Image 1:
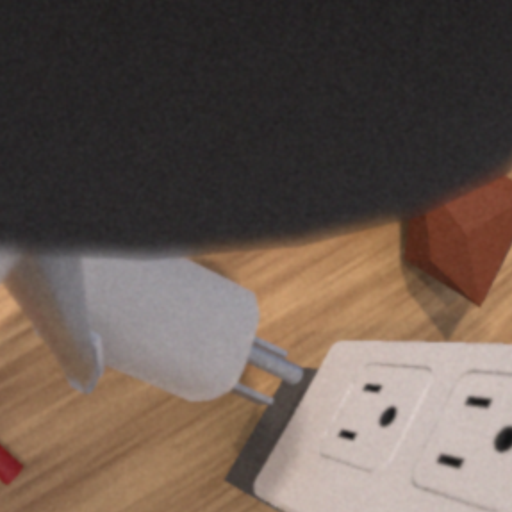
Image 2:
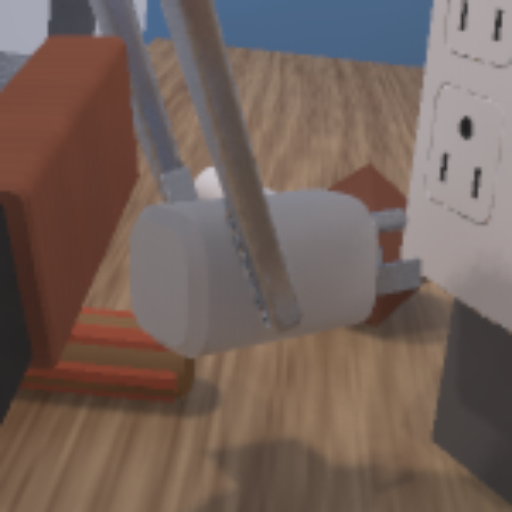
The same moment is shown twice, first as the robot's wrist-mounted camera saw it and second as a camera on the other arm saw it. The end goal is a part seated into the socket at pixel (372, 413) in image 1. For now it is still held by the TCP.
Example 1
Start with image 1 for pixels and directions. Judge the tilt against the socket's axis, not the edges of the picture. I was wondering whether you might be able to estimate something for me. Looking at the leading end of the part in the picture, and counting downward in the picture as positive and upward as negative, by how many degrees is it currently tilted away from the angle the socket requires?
-9°
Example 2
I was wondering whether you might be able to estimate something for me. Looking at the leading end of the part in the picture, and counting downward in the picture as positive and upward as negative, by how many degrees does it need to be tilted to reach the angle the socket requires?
+9°
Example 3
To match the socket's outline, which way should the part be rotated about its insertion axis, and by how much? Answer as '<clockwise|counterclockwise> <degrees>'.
clockwise 9
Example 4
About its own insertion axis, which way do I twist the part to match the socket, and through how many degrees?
Clockwise, through 9 degrees.
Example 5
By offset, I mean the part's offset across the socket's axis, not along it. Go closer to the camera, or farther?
Closer.
